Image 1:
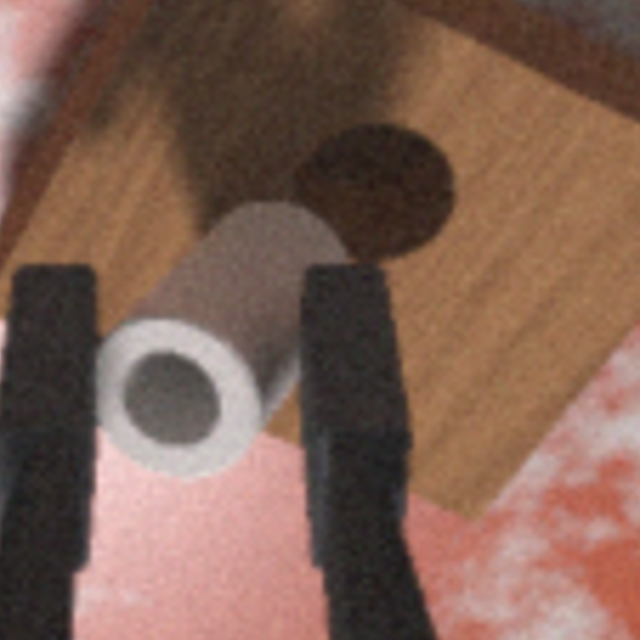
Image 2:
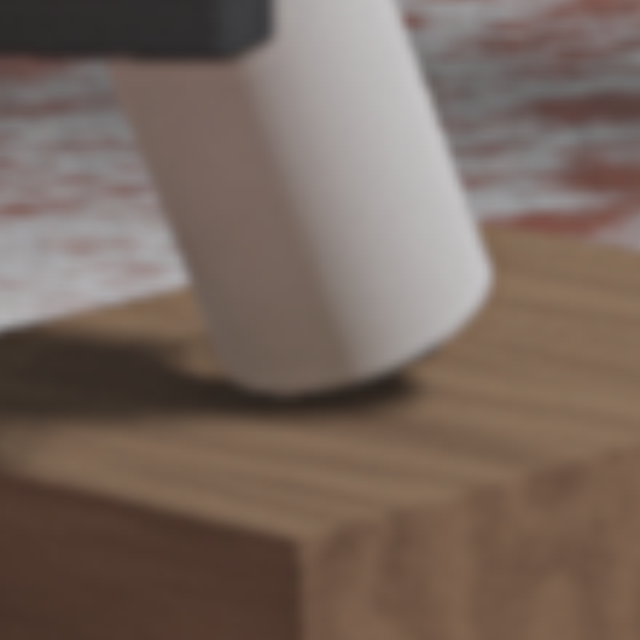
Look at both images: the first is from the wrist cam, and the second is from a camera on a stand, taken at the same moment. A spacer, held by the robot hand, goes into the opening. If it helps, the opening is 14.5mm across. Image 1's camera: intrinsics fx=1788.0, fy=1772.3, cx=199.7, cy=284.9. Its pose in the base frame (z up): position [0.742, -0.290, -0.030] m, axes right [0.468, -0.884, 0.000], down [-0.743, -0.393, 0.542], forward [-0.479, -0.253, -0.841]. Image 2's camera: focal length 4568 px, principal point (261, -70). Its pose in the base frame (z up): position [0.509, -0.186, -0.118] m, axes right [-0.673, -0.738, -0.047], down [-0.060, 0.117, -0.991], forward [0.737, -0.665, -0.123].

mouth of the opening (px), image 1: (374, 194)
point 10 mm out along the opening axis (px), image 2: (290, 154)
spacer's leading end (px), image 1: (276, 274)
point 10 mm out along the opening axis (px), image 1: (384, 253)
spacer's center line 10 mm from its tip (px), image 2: (287, 136)
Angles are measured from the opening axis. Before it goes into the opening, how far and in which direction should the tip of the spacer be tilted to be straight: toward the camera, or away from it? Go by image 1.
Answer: 13° toward the camera
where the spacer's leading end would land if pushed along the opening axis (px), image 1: (274, 251)
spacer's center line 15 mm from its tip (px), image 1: (222, 337)
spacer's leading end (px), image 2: (352, 313)
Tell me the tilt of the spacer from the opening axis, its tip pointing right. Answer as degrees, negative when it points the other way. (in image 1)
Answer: 18
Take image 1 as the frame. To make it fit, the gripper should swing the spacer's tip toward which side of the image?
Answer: Left
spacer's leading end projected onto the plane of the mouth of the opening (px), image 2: (356, 389)
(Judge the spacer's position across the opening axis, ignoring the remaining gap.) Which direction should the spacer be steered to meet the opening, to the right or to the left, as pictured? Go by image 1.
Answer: It should be steered to the right.
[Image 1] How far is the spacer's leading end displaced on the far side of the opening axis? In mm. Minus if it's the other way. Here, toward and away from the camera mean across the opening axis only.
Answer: 4.8
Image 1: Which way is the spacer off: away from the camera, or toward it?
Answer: away
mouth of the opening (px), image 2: (299, 347)
